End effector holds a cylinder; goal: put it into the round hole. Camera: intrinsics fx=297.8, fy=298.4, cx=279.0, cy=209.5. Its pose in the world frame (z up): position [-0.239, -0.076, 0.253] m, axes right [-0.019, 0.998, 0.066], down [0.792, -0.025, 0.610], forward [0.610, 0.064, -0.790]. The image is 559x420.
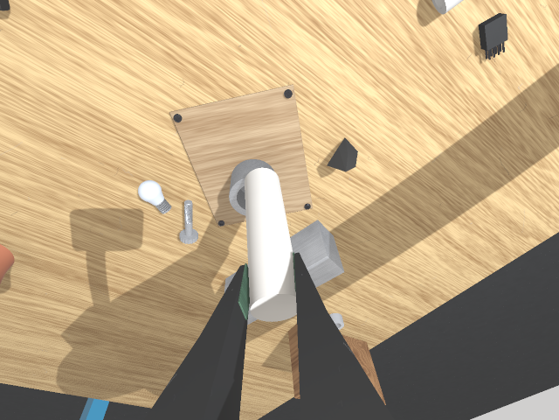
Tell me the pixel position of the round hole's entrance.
(253, 198)

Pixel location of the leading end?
(261, 182)

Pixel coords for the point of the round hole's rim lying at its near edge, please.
(253, 183)

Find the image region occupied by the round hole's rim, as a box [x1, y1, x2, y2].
[236, 183, 270, 211]

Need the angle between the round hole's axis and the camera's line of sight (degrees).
35

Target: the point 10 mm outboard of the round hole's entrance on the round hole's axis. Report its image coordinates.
(253, 204)

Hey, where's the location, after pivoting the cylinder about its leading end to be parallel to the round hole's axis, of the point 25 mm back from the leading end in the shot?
(262, 199)

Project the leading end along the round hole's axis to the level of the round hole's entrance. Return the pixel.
(261, 180)

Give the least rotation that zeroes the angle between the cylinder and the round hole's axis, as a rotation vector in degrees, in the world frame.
[3, -5, 0]

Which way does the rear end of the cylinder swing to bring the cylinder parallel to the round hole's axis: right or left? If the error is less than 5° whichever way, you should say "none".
none

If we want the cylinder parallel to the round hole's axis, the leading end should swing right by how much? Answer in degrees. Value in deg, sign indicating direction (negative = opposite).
3

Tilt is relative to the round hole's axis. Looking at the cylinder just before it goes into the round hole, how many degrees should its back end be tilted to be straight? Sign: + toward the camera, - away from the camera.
+5°

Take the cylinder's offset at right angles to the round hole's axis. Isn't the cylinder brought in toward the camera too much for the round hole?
Yes

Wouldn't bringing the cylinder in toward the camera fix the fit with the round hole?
No

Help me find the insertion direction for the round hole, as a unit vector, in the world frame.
[0.00, 0.00, -1.00]

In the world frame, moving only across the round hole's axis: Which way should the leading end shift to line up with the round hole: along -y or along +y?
-y

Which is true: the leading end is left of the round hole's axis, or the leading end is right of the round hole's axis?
right

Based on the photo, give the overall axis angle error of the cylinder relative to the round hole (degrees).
5
